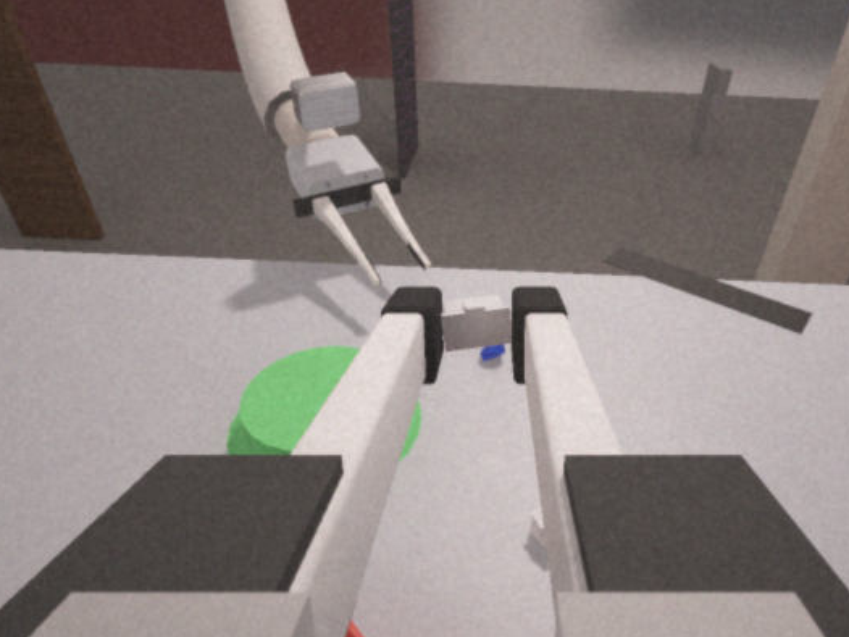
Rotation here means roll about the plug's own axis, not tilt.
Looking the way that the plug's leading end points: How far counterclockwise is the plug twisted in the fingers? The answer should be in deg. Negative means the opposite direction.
5
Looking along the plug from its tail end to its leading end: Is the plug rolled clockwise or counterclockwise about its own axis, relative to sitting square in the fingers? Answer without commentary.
counterclockwise
